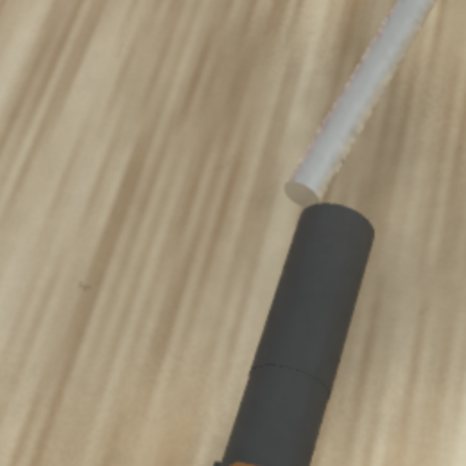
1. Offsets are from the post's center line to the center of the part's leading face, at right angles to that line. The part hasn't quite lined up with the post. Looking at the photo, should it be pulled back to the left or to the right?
It should be pulled back to the left.

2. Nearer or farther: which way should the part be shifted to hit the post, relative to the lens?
Farther

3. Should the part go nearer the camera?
No

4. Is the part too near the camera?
Yes

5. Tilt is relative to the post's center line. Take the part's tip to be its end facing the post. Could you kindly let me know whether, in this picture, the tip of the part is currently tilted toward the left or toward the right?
The tip is tilted toward the left.

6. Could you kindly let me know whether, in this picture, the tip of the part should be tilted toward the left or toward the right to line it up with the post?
The tip should be tilted toward the right.

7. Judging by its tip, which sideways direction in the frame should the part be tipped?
Right
